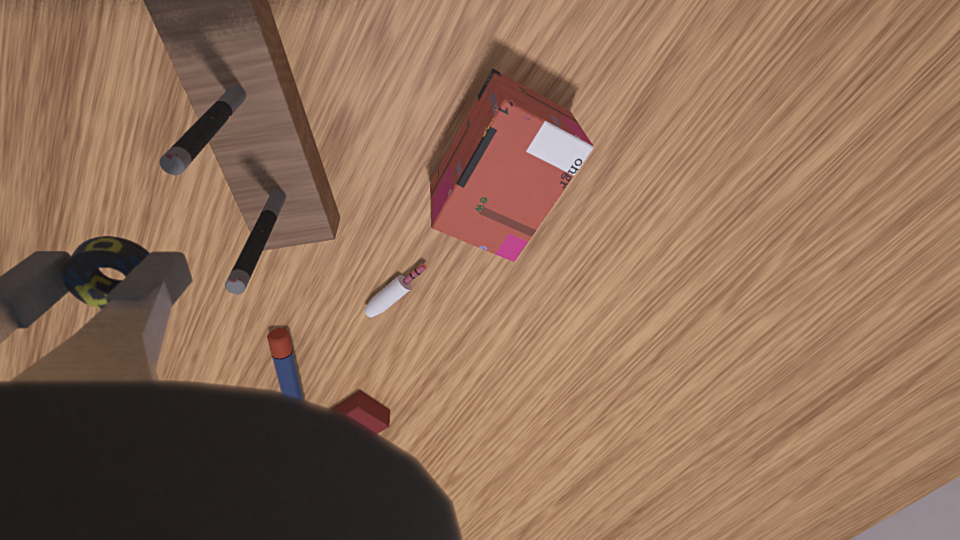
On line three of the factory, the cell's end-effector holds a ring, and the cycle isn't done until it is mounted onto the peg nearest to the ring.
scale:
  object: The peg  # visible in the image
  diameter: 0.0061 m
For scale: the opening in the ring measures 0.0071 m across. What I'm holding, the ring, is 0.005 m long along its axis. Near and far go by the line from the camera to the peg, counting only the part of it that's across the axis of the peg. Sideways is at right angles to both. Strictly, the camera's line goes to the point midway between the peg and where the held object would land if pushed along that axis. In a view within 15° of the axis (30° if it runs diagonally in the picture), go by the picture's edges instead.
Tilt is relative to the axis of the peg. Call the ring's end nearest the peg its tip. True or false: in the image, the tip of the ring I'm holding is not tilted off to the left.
False
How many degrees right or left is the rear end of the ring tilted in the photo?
5° right.
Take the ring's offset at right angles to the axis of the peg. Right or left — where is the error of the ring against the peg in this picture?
Right
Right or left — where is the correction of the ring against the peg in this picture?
Left
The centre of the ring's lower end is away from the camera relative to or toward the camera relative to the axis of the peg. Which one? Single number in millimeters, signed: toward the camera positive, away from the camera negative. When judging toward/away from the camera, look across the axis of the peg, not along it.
-4.7
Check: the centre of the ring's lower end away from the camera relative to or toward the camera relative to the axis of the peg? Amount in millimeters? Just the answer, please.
Away, 4.7 mm
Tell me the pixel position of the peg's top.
(171, 165)
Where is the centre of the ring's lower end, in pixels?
(117, 266)
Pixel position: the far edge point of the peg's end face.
(166, 171)
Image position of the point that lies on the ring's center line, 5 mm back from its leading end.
(109, 280)
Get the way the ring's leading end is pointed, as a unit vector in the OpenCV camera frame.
[-0.21, -0.58, 0.79]
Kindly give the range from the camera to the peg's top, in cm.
16.2 cm
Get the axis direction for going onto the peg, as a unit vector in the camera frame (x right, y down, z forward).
[-0.09, -0.58, 0.81]
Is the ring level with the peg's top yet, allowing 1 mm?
No
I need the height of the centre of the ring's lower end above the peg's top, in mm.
35.8 mm
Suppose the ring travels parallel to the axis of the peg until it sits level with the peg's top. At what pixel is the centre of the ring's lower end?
(180, 189)
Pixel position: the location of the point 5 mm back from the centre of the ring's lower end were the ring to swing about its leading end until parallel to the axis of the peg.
(105, 280)
